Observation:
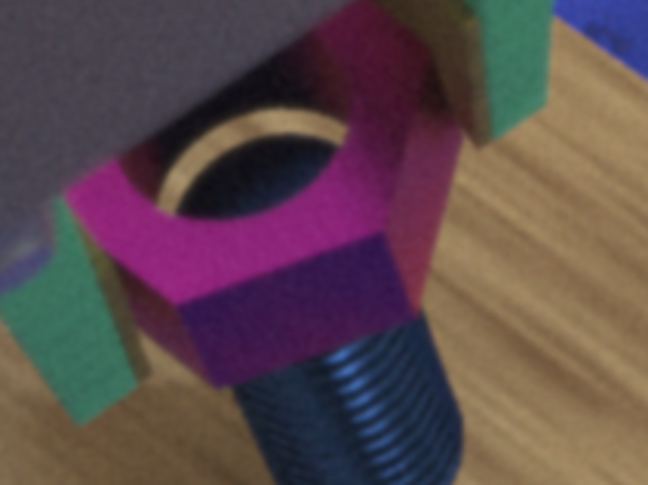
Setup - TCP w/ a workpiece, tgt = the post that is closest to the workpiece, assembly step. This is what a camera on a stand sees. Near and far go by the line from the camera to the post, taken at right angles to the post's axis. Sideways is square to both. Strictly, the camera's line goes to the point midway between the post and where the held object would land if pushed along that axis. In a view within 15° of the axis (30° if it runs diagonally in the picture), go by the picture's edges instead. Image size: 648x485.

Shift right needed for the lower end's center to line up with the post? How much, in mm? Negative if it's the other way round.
0.0
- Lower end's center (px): (270, 209)
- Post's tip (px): (274, 221)
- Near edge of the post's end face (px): (307, 300)
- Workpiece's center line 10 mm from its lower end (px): (241, 141)
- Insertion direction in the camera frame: [0.04, 0.56, 0.83]
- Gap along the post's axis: 1.8 mm
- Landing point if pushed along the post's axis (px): (274, 221)
